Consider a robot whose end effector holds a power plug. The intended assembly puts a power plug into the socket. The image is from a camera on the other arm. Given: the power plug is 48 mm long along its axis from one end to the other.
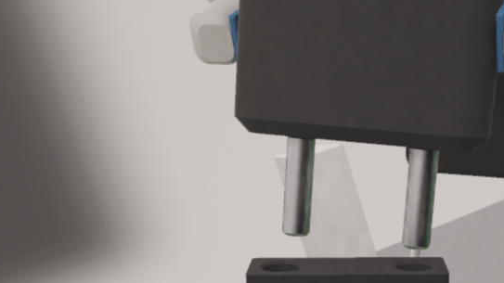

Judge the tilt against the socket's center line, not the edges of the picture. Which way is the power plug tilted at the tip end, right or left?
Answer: Left
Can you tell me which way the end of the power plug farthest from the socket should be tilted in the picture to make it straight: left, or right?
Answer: Left
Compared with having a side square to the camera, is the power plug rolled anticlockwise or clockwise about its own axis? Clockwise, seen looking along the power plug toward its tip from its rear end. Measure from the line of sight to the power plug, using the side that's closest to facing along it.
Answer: clockwise
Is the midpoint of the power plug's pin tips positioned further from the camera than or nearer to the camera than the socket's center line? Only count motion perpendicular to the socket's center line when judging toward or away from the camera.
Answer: further
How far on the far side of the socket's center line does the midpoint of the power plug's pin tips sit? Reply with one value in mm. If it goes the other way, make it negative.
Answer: 10.9
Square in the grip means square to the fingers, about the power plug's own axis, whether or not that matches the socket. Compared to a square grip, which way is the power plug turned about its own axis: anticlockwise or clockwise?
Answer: anticlockwise
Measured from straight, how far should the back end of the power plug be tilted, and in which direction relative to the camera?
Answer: 3°, toward the camera
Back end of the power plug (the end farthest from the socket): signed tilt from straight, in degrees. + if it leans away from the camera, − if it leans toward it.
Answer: 3°
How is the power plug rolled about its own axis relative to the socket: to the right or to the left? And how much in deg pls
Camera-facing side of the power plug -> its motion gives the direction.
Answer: 11° left
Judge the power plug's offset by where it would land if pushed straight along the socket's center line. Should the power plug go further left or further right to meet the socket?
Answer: left
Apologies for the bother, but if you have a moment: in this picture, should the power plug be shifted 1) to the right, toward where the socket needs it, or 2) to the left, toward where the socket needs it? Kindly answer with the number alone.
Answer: 2
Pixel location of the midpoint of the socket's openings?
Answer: (347, 265)
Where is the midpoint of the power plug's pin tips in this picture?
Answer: (355, 241)
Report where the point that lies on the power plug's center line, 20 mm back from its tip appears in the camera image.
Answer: (364, 110)
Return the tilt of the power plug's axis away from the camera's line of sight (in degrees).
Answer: 79
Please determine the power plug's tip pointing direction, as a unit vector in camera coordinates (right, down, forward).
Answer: [-0.08, 0.97, 0.21]
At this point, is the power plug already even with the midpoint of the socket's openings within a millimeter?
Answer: yes
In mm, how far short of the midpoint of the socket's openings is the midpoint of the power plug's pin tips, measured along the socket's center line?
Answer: 0.9 mm
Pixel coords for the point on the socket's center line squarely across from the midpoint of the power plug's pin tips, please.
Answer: (347, 259)
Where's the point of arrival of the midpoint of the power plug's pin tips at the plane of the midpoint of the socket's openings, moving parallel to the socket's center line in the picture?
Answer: (355, 246)
